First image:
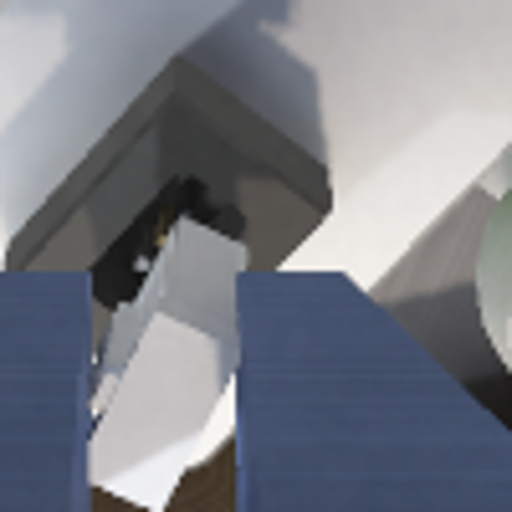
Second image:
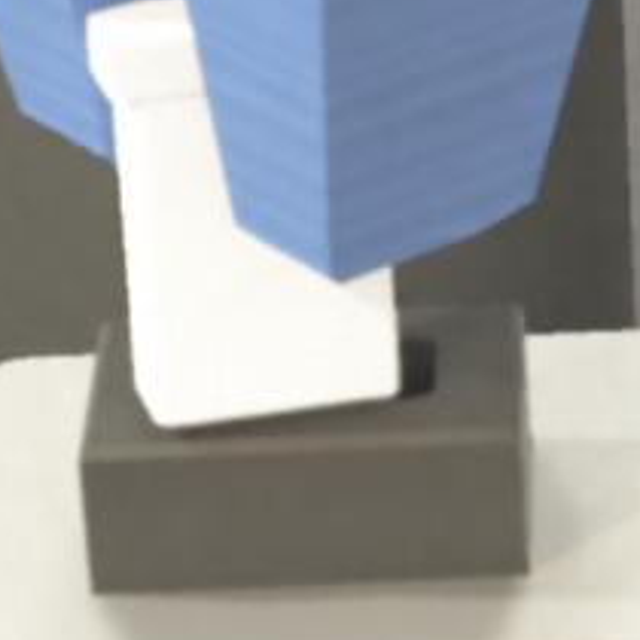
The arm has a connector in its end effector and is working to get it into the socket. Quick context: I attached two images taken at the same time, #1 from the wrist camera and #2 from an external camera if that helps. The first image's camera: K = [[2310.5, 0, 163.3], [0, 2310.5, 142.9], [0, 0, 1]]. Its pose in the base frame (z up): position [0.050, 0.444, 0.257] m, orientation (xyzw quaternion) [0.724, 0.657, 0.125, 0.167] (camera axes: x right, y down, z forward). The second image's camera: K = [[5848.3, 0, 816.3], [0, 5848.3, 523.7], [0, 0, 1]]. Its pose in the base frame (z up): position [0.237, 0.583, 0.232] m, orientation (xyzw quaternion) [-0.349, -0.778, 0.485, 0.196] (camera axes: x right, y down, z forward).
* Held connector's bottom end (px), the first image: (182, 294)
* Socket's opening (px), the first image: (163, 253)
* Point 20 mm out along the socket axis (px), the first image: (148, 436)
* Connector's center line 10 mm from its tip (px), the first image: (166, 373)
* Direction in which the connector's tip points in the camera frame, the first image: [0.09, -0.36, 0.93]
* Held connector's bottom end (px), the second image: (268, 394)
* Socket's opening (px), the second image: (305, 372)
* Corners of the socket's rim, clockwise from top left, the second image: (178, 348), (437, 337), (434, 397), (169, 409)
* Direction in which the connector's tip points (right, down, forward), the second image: [0.03, 0.92, 0.38]
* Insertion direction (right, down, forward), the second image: [0.03, 0.89, 0.45]
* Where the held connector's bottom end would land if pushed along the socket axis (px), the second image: (269, 402)
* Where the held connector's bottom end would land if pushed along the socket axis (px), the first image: (182, 291)
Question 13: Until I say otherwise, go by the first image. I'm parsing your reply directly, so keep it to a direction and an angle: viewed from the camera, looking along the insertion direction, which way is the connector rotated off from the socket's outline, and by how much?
counterclockwise 15°
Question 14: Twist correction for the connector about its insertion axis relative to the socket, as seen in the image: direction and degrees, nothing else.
clockwise 15°
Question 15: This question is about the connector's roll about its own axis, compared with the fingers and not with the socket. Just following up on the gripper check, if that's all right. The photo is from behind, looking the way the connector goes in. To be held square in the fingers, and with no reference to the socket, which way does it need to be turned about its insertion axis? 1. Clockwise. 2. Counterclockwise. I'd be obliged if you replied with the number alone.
2
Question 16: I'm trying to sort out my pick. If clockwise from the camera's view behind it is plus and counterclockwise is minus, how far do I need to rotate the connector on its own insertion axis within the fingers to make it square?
-24°
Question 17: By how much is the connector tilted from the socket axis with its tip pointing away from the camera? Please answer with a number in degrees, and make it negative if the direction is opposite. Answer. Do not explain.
3
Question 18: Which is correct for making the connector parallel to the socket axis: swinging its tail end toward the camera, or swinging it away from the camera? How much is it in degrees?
3° away
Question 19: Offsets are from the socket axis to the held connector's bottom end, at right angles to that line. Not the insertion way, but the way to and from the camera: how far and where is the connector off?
2 mm too far from the camera
